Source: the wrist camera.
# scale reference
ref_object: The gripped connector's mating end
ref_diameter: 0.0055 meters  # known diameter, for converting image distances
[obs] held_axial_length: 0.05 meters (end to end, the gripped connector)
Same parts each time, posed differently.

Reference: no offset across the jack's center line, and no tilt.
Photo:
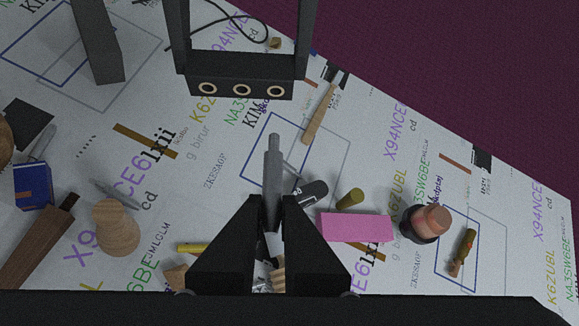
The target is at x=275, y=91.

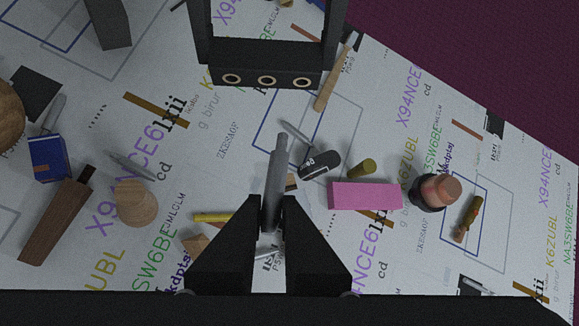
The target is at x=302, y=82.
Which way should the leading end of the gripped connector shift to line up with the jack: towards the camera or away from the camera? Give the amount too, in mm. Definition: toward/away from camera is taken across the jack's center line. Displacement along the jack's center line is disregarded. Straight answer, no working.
2 mm towards
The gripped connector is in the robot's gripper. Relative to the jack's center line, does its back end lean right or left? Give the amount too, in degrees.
6 degrees left

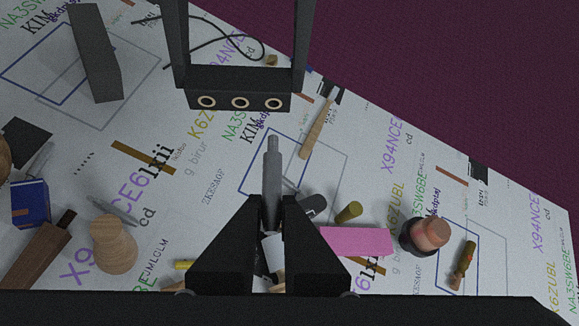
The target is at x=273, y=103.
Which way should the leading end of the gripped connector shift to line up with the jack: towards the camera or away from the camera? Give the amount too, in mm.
2 mm away
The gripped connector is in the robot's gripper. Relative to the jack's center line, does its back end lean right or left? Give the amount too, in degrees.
0 degrees

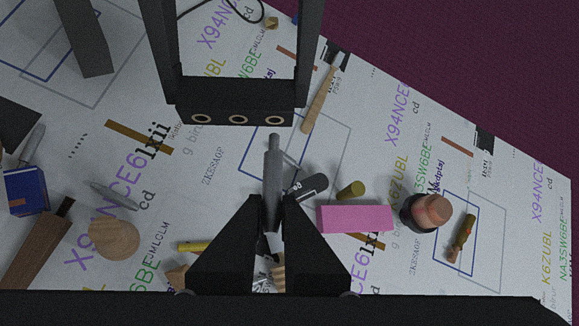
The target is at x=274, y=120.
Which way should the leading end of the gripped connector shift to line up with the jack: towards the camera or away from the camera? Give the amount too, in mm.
4 mm towards
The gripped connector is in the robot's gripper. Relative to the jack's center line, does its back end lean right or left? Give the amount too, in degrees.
1 degree left

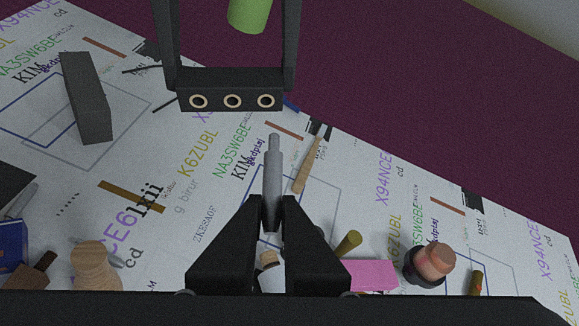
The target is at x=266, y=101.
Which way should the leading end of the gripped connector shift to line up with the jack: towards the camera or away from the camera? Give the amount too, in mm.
1 mm towards
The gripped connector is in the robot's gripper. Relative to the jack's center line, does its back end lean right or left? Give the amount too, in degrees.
5 degrees left
